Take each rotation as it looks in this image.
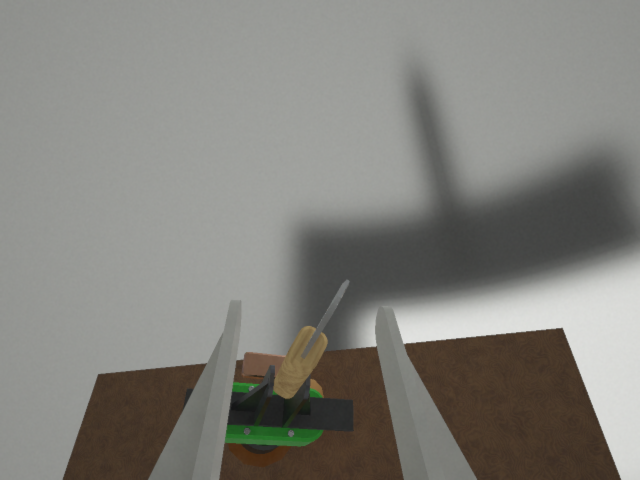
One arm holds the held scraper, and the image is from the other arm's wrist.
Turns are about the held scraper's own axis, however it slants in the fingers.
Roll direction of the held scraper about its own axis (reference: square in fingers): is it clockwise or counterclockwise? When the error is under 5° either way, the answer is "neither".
clockwise
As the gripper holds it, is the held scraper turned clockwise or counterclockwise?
clockwise
